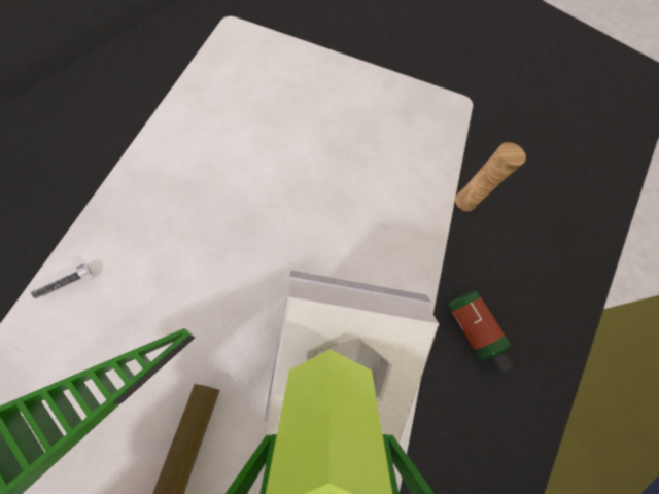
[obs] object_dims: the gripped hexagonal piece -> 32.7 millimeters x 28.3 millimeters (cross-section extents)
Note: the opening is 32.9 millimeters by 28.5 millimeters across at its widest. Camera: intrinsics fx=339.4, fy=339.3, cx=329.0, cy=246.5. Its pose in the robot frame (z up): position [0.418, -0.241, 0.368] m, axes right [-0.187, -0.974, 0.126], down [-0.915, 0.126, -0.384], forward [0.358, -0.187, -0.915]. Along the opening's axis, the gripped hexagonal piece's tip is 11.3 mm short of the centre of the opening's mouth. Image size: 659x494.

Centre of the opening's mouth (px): (349,376)
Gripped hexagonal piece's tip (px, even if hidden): (330,387)
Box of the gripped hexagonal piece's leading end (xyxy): [293, 353, 367, 418]
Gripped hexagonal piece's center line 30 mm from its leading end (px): (329,464)
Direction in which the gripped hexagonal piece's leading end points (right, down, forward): [0.01, -0.30, 0.95]
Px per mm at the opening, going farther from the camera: 2.2
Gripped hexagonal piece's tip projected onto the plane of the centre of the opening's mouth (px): (330,366)

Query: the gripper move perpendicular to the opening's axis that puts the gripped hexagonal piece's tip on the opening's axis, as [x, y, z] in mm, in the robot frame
[-4.8, -7.0, -1.9]

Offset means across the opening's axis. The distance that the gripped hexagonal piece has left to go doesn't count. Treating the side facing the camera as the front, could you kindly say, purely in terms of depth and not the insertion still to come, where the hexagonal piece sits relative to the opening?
In front of it

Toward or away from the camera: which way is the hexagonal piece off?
Toward the camera

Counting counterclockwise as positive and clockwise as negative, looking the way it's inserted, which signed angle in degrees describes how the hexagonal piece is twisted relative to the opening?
11.2°

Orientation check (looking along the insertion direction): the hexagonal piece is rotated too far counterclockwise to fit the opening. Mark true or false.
True

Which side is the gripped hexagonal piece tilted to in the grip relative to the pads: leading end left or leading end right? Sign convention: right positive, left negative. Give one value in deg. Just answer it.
0.5

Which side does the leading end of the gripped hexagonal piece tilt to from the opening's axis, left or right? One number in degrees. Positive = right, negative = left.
0.5

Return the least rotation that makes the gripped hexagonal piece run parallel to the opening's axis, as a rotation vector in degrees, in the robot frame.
[0, 0, 0]
